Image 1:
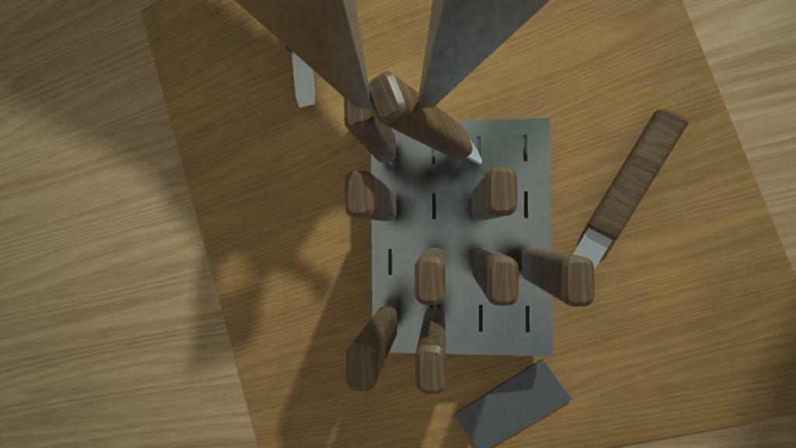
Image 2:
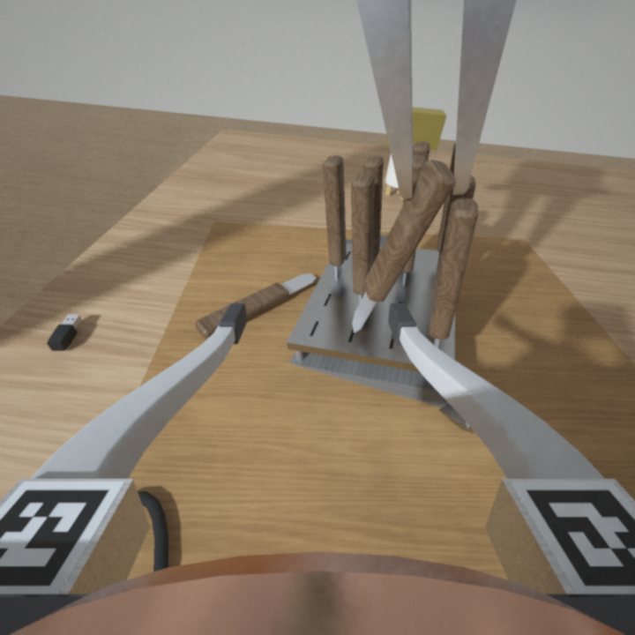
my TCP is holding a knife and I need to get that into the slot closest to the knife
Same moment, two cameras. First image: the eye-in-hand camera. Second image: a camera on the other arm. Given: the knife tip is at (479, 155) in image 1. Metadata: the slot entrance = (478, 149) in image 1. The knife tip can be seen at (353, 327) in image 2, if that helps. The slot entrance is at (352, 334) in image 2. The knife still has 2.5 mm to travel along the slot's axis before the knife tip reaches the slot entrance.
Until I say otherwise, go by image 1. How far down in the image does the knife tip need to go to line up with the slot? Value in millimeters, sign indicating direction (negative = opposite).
-4.0
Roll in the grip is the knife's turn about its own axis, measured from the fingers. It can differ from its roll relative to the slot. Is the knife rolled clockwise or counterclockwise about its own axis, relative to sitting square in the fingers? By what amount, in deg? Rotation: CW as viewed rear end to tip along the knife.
Counterclockwise, 22°
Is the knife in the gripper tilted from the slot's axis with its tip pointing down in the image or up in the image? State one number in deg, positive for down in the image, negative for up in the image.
1
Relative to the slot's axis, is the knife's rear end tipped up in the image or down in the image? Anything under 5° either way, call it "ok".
ok
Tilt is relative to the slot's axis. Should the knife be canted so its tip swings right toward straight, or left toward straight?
Left
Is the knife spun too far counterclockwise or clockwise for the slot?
Counterclockwise
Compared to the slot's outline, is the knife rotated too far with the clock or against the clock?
against
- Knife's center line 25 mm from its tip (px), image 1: (465, 147)
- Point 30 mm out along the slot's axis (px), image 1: (483, 138)
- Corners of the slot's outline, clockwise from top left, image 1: (476, 136), (480, 136), (480, 162), (476, 162)
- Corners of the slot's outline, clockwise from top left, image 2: (353, 326), (356, 326), (351, 342), (347, 342)
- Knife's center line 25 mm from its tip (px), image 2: (366, 304)
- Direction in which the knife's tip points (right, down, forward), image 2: [-0.27, 0.64, 0.72]
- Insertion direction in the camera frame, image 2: [0.08, 0.76, 0.65]
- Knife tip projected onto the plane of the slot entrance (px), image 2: (353, 330)
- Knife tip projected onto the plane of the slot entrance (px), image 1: (478, 155)
